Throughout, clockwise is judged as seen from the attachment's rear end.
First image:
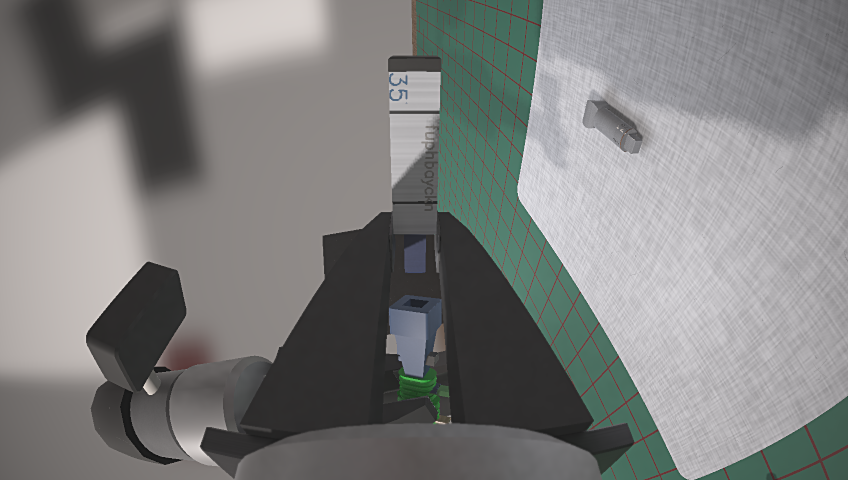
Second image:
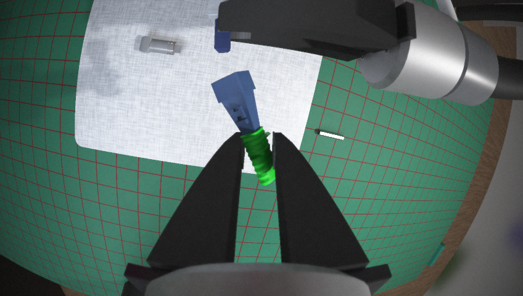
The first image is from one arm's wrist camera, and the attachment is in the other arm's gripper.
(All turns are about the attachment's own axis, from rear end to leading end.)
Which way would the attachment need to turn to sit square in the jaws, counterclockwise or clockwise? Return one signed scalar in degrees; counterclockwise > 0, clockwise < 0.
-23
